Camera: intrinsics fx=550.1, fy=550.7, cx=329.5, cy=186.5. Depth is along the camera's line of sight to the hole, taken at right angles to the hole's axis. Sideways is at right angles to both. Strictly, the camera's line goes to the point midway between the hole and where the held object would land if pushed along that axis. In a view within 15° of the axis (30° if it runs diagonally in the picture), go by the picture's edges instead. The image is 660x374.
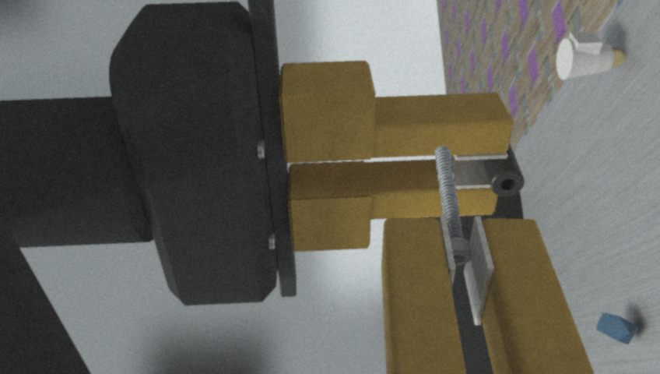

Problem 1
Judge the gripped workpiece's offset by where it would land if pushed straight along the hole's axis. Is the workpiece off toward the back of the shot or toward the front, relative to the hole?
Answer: Toward the front
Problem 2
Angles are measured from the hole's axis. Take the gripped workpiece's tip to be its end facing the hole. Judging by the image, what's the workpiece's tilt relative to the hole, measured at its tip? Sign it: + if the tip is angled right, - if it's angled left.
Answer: 4°
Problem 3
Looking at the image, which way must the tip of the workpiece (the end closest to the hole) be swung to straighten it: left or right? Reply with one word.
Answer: left
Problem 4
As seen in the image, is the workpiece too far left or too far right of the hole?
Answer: Too far left
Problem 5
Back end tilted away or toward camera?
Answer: away
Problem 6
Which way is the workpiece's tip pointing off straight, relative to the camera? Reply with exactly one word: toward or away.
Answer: toward
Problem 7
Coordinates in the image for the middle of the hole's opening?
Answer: (507, 184)
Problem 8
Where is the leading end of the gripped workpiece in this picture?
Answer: (442, 150)
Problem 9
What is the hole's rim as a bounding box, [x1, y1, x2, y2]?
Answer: [500, 178, 515, 190]
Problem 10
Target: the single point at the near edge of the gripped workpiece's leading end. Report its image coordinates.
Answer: (440, 145)
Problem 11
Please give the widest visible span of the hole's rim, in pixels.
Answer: 15 px
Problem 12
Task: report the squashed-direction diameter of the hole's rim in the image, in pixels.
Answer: 11 px
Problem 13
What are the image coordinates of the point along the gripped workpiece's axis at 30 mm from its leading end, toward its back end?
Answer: (455, 246)
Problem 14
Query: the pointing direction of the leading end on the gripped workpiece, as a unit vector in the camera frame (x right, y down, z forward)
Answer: [0.03, -0.76, 0.65]
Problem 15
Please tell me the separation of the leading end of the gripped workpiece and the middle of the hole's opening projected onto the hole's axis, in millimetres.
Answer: 10 mm
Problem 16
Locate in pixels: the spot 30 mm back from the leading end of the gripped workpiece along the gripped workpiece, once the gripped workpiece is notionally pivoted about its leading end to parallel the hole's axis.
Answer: (459, 229)
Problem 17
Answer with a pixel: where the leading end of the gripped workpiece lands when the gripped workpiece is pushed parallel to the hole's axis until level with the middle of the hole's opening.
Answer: (437, 130)
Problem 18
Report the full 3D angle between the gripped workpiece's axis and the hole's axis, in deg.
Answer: 11°
